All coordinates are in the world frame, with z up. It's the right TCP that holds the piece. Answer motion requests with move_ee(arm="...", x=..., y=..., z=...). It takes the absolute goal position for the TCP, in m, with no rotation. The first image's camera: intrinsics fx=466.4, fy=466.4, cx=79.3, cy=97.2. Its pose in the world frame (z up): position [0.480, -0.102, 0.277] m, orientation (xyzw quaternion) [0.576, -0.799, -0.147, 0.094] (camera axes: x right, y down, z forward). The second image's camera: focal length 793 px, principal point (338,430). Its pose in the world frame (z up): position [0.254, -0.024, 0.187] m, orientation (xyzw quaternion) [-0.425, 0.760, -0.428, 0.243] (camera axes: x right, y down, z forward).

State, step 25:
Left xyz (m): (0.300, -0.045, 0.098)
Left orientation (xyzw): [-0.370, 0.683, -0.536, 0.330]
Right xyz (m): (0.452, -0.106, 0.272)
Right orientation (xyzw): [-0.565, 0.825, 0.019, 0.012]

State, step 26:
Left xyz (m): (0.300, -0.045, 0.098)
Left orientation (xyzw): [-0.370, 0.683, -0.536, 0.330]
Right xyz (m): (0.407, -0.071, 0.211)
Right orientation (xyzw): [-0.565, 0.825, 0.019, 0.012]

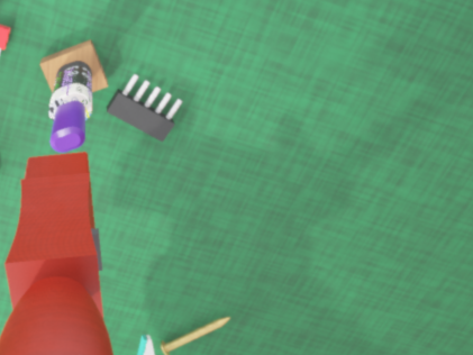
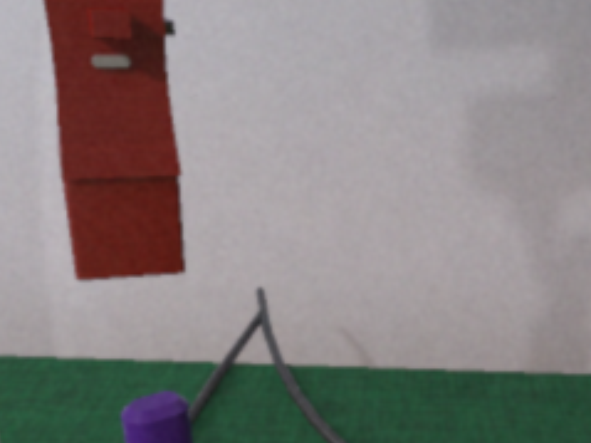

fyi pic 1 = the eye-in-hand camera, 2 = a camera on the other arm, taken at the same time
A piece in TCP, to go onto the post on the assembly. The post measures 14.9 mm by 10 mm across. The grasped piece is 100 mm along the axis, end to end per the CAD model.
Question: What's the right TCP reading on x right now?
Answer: 0.407
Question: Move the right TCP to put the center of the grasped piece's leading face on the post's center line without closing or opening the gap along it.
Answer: move_ee(arm="right", x=0.405, y=-0.072, z=0.211)
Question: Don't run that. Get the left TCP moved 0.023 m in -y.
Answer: move_ee(arm="left", x=0.300, y=-0.068, z=0.098)
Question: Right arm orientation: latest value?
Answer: [-0.565, 0.825, 0.019, 0.012]
